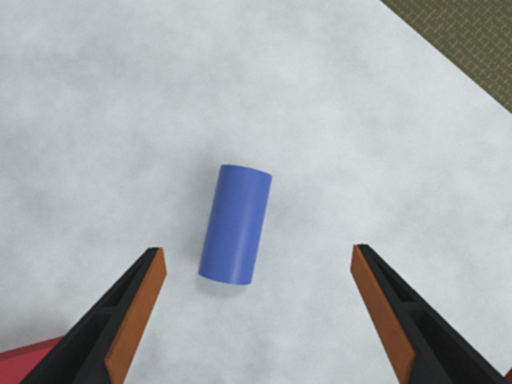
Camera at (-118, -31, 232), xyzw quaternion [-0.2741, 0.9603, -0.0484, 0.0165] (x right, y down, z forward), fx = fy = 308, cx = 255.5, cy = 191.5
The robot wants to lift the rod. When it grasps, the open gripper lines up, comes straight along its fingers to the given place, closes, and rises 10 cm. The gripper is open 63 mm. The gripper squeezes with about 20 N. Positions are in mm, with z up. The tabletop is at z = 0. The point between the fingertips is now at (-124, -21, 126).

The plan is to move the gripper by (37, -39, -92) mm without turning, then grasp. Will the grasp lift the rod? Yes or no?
No

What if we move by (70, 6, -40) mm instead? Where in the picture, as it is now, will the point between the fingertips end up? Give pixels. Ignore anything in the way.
(127, 182)

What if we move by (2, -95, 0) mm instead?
(389, 30)
